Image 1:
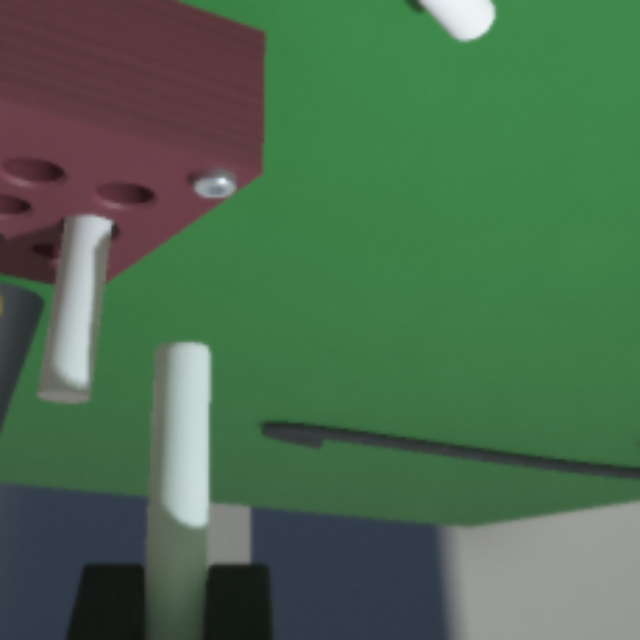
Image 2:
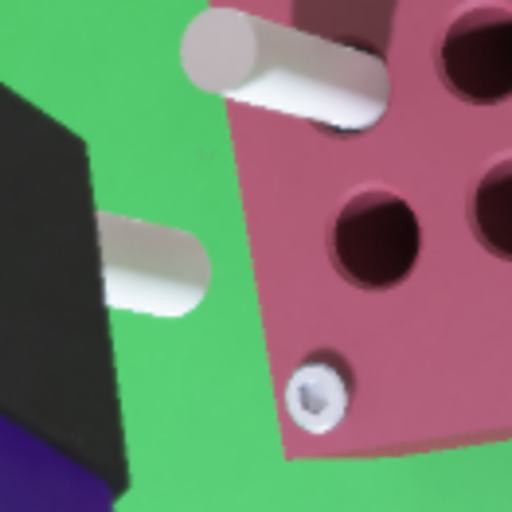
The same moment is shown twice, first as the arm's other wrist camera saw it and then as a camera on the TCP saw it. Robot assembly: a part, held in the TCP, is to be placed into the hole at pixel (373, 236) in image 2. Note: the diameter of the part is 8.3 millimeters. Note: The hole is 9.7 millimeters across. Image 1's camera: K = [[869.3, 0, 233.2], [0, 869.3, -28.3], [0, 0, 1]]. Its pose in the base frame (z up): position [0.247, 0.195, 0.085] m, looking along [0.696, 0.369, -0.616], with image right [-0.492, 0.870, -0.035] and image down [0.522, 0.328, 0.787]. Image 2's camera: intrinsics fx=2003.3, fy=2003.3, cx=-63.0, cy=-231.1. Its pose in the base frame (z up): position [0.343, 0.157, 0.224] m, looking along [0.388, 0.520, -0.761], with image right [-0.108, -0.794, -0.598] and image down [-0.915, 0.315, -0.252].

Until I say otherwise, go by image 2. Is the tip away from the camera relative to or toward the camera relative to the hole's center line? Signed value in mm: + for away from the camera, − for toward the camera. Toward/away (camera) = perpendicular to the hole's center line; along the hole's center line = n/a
+9.5

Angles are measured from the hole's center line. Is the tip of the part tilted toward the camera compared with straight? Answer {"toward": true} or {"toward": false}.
{"toward": true}

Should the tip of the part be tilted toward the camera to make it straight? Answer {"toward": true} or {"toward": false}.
{"toward": false}

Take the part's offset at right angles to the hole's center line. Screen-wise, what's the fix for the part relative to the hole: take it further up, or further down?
Take it further up on the screen.

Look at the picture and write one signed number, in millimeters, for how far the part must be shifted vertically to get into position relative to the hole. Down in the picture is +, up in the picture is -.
-6.3 mm

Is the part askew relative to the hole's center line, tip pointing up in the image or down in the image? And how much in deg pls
3° down

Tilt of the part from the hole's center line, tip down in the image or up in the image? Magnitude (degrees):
3° down

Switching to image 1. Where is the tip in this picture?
[182, 346]

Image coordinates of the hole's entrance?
[124, 196]

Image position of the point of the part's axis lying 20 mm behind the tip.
[178, 501]

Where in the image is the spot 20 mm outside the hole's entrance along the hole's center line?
[109, 323]

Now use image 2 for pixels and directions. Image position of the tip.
[179, 273]

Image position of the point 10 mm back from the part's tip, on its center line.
[116, 260]

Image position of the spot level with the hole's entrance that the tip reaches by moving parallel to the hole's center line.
[285, 286]

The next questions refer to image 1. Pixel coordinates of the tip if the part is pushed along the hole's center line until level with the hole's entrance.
[192, 205]

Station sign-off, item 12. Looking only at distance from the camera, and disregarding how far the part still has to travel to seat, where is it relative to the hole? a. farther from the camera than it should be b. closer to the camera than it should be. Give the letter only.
a

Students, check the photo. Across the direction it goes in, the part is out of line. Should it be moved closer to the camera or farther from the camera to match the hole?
Closer

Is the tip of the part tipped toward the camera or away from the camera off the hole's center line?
Toward

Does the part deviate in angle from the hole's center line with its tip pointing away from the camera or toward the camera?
Toward

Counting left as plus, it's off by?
-11.3 mm

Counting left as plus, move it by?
11.3 mm
